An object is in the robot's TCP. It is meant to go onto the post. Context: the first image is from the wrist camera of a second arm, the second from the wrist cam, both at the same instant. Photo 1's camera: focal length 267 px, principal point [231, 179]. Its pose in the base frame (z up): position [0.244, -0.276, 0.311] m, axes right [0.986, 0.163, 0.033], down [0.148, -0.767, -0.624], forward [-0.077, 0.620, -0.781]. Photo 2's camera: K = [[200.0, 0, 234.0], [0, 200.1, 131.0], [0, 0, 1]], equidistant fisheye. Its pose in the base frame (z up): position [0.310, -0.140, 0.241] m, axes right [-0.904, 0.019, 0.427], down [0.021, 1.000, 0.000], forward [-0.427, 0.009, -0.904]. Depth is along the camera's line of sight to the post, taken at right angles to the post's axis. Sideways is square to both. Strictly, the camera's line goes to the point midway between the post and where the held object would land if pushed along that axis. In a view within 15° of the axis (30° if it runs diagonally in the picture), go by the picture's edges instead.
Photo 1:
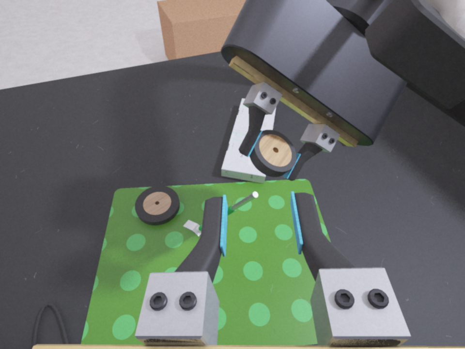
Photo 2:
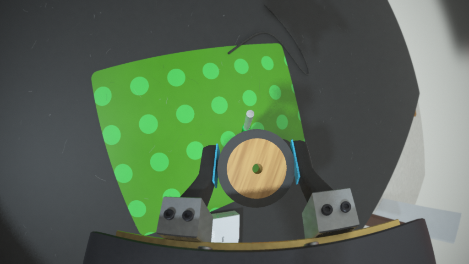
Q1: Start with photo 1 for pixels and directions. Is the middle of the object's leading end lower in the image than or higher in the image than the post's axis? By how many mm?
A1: 18.8 mm higher

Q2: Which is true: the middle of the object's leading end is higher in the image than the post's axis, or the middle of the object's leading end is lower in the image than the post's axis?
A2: Higher

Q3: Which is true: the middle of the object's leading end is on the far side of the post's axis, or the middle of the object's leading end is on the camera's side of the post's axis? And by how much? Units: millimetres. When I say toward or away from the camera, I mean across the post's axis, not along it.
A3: 26.5 mm to the far side

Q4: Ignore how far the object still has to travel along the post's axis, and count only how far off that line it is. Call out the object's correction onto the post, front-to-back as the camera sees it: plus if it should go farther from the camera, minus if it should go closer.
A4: -26.5 mm
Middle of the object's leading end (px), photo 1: [269, 156]
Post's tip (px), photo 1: [255, 194]
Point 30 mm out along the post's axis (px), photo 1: [276, 181]
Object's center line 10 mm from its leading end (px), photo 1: [275, 150]
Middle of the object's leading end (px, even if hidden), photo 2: [254, 167]
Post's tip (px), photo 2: [250, 113]
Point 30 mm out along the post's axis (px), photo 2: [255, 96]
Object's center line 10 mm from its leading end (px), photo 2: [257, 168]
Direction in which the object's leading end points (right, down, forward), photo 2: [-0.06, 0.14, 0.99]
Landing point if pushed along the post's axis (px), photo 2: [252, 167]
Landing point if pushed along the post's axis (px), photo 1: [262, 161]
